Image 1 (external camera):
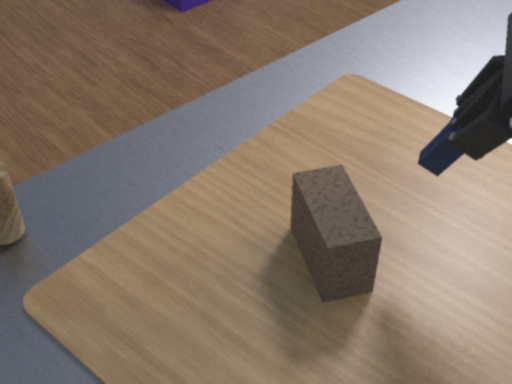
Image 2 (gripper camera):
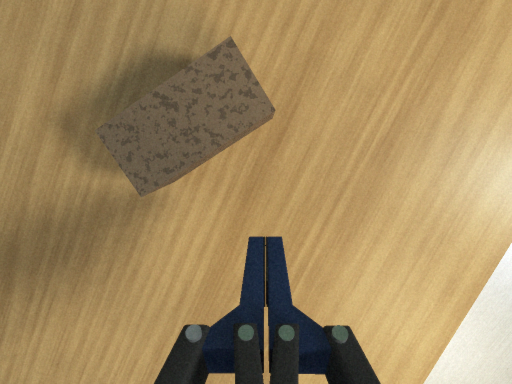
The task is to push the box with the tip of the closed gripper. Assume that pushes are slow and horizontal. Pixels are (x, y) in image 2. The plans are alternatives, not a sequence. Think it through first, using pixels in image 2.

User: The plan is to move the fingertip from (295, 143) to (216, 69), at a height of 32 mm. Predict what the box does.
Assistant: Center of mass: (196, 123)
Looking along the push, its line passes 27 mm right of the center of mass.
Pushing on the right turns it counterclockwise.
Answer: It slides, and turns counterclockwise by about 45° (seen from above).

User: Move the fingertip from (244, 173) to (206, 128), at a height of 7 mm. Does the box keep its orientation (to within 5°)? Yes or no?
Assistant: Center of mass: (196, 123)
The line of the push goes through the center of mass.
That leaves almost no lever to turn it.
Answer: Yes
